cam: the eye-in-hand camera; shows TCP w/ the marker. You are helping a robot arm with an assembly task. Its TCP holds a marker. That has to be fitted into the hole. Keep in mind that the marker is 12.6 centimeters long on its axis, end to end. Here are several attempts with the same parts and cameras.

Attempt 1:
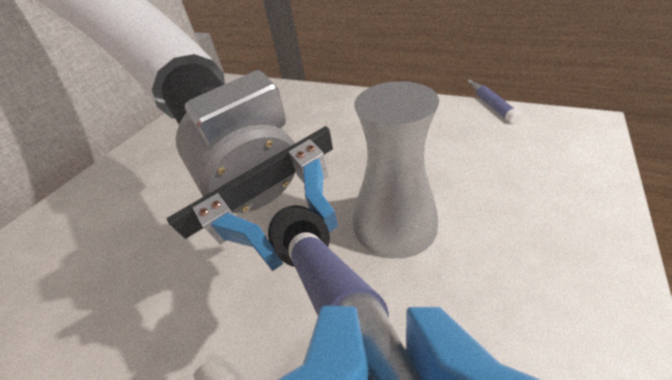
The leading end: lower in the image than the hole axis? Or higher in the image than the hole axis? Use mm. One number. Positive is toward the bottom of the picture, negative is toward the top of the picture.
2.9

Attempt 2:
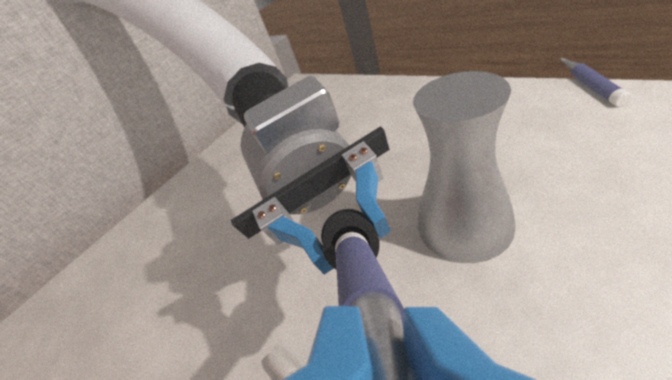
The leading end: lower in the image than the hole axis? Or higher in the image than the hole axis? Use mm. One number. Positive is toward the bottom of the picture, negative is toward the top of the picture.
0.0

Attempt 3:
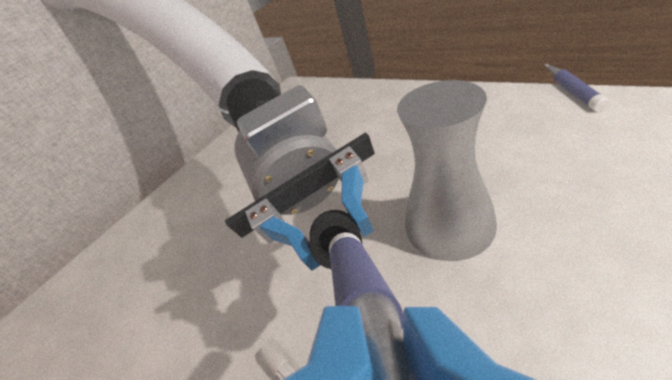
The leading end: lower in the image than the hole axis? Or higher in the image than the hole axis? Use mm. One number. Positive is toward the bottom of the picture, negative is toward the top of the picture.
-1.6

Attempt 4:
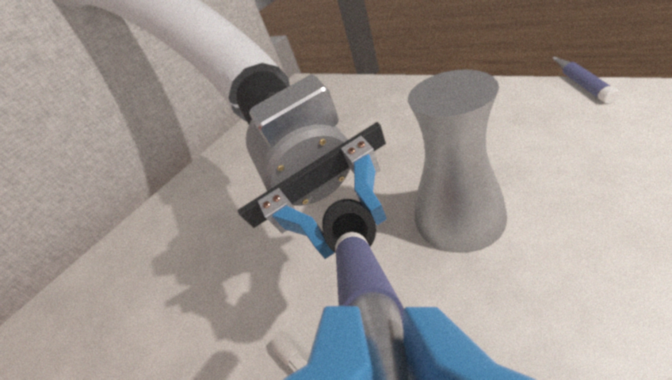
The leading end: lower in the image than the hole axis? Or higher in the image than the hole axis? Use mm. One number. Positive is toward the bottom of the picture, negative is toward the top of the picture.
5.6

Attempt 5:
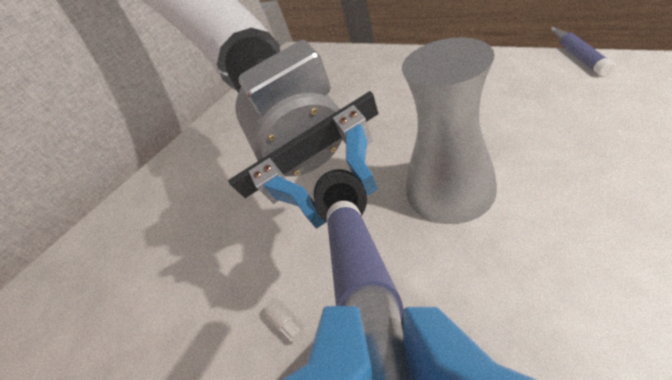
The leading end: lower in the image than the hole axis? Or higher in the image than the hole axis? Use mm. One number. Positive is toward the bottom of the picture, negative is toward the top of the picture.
4.6

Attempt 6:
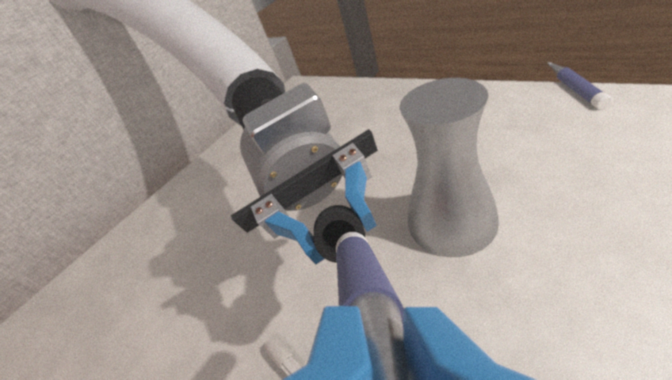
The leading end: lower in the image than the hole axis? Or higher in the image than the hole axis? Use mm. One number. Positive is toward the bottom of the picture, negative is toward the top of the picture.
0.9

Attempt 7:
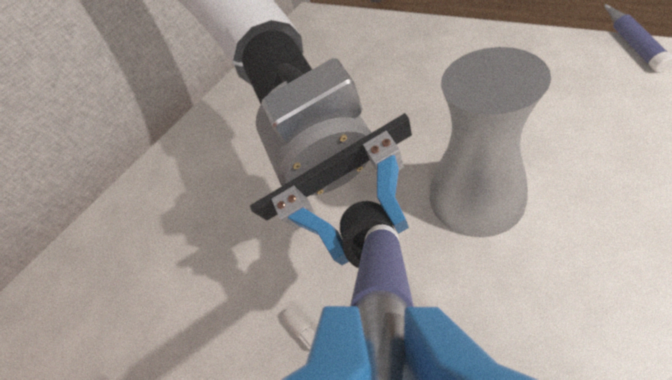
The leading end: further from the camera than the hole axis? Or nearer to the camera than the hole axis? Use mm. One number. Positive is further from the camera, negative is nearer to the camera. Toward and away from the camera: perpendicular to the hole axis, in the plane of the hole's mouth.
-7.1
